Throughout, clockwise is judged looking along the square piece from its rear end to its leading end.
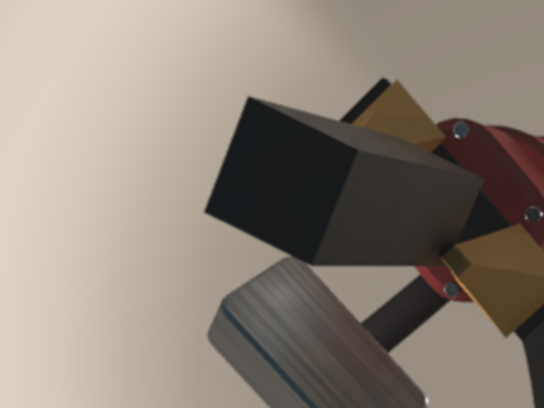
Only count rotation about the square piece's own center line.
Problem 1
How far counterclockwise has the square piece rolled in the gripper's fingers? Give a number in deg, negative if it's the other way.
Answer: -23
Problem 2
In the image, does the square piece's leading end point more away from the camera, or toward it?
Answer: toward
